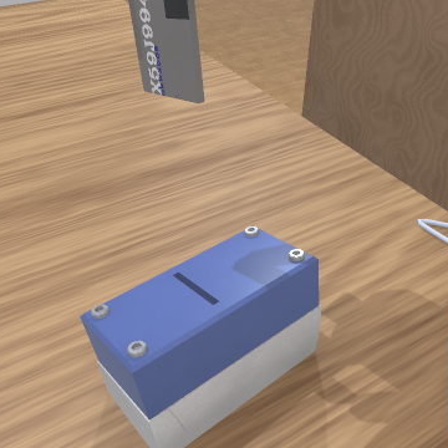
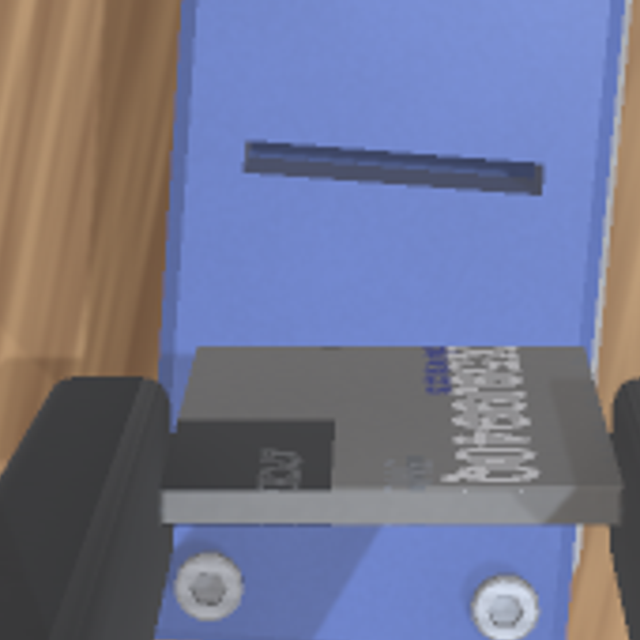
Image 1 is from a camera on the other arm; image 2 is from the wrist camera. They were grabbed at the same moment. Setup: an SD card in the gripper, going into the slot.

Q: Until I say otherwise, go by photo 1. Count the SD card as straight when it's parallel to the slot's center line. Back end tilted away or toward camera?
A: away

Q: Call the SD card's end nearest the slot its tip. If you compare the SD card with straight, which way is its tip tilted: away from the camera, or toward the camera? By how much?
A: Toward the camera, 2 degrees

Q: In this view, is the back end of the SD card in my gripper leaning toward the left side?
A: No

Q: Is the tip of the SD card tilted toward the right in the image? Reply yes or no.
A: no

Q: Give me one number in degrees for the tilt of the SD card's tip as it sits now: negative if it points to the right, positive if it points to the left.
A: +3°

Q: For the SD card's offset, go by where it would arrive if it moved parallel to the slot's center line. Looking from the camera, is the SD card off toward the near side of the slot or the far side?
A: Far side

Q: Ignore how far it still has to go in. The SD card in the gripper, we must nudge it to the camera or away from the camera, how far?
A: To the camera, 2.4 mm.

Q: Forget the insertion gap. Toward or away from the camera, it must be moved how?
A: Toward the camera

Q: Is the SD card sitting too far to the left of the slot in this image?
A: No

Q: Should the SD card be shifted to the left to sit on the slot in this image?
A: Yes
